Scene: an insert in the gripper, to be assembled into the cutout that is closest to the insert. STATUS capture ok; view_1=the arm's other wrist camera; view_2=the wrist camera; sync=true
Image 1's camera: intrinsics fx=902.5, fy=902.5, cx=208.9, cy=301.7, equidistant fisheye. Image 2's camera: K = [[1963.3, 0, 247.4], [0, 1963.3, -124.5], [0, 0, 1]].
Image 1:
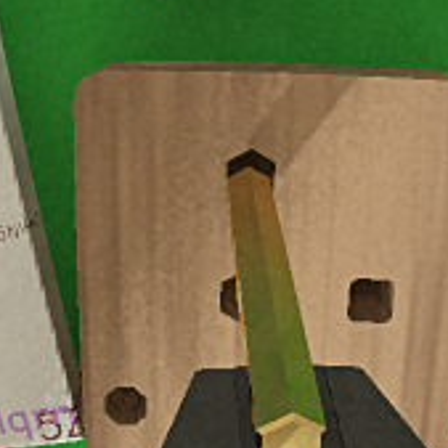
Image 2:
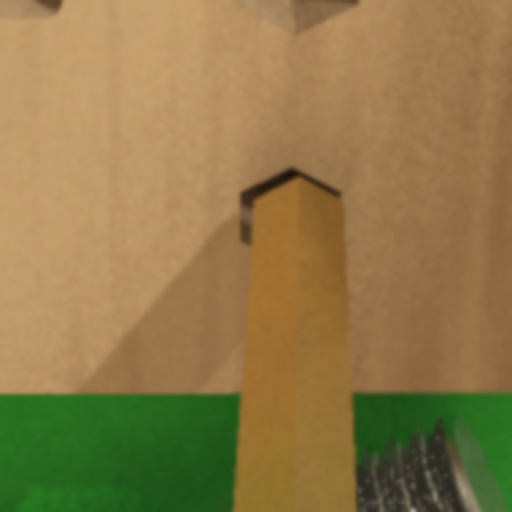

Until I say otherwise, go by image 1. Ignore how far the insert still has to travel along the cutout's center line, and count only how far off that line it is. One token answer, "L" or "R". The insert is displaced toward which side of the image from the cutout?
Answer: L
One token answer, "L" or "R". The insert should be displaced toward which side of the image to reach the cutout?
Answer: R
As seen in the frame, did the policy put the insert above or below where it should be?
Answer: Below
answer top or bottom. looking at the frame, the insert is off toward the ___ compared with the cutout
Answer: bottom
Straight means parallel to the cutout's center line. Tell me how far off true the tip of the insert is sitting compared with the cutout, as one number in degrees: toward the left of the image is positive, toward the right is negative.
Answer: 3°
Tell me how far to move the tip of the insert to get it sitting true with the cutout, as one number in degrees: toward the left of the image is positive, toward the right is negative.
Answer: -3°
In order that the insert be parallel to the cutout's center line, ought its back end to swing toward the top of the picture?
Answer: yes
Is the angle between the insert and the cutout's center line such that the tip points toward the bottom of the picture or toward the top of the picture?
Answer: up
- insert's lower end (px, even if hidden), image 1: (247, 188)
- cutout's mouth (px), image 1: (250, 175)
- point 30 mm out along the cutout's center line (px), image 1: (252, 208)
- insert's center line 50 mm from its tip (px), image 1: (267, 302)
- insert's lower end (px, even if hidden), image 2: (298, 221)
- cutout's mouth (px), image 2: (290, 216)
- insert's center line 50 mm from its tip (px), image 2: (295, 498)
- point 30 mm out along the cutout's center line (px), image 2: (306, 406)
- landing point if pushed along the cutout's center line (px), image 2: (296, 200)
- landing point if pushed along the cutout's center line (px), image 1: (247, 184)
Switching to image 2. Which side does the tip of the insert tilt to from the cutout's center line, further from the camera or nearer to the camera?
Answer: further
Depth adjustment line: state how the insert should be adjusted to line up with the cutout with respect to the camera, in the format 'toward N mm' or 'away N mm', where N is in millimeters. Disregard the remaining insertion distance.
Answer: away 1.9 mm
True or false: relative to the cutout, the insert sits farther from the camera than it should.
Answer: False
